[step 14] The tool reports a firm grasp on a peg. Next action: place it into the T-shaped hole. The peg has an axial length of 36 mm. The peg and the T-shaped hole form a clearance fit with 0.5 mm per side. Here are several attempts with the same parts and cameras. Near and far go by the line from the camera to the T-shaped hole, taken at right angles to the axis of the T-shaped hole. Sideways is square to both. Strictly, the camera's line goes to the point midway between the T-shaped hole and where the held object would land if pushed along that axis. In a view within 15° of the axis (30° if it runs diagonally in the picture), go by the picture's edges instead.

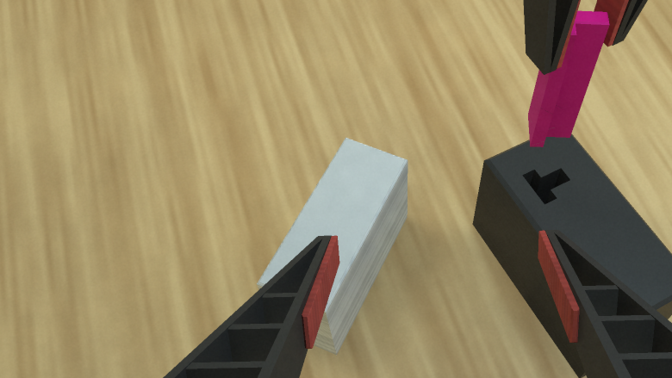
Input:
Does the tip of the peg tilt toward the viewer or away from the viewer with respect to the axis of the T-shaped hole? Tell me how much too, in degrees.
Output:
0 degrees

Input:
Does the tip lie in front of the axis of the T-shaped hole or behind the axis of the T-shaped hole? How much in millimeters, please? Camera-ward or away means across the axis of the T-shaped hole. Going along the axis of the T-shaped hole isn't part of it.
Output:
2.1 mm in front

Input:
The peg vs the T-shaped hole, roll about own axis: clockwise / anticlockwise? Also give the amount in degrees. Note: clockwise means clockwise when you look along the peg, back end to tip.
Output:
31 degrees clockwise

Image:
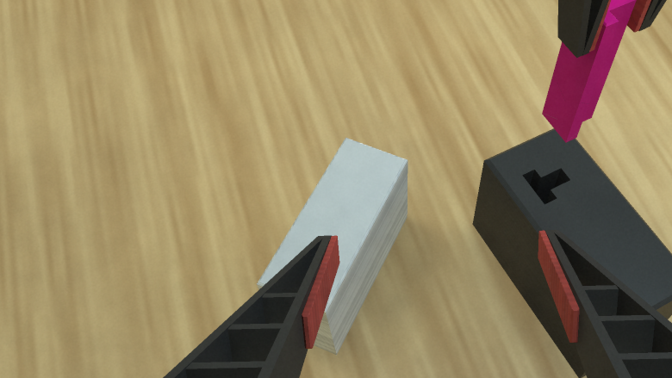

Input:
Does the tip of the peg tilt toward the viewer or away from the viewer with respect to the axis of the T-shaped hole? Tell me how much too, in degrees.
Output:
0 degrees

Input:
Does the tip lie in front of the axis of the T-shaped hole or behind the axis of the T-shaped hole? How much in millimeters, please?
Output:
0.0 mm

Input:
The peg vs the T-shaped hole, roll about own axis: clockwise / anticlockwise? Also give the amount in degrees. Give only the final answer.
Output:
0 degrees

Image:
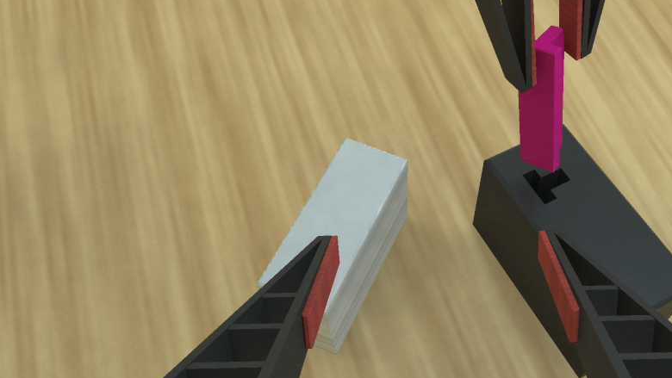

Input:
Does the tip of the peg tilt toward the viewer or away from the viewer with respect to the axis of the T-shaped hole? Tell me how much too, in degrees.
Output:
8 degrees toward

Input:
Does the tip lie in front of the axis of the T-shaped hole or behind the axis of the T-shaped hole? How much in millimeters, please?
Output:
2.6 mm behind

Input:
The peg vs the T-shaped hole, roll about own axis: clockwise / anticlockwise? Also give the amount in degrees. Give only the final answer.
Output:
23 degrees anticlockwise

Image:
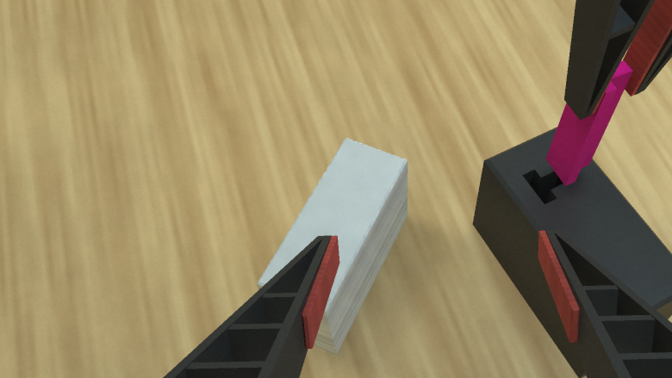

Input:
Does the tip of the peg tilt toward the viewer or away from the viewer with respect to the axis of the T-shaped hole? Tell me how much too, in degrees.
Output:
2 degrees toward

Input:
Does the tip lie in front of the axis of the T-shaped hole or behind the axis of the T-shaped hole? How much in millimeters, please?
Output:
4.7 mm behind

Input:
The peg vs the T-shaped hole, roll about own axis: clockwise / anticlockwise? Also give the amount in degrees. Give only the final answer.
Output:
3 degrees clockwise

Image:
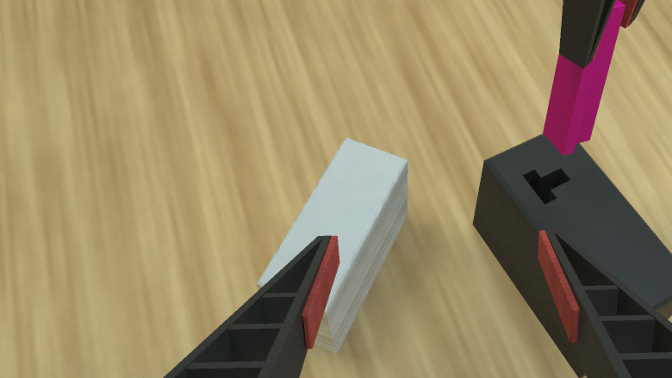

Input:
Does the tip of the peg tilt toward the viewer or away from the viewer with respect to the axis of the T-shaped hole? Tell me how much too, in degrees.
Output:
15 degrees toward

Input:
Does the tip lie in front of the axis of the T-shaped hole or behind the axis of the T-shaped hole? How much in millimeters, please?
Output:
1.6 mm behind

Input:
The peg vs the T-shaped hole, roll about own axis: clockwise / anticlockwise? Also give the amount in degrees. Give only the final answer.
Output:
7 degrees clockwise
